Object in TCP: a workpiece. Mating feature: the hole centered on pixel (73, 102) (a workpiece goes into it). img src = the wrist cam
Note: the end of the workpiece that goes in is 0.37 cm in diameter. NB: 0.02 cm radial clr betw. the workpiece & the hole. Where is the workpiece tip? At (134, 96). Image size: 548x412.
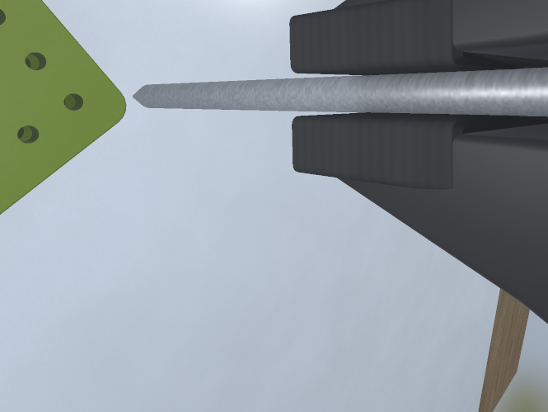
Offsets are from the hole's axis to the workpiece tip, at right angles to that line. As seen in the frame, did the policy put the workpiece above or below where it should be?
Above

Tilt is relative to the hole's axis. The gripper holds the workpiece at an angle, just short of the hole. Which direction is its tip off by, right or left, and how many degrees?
Left, 3 degrees

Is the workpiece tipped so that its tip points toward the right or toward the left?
Its tip points toward the left.

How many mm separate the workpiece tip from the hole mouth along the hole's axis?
Hard to tell when looking along the axis: probably 44 to 60 mm. A side view would help.

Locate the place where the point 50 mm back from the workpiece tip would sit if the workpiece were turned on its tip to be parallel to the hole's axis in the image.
(327, 94)

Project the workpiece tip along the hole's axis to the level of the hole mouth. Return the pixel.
(50, 97)
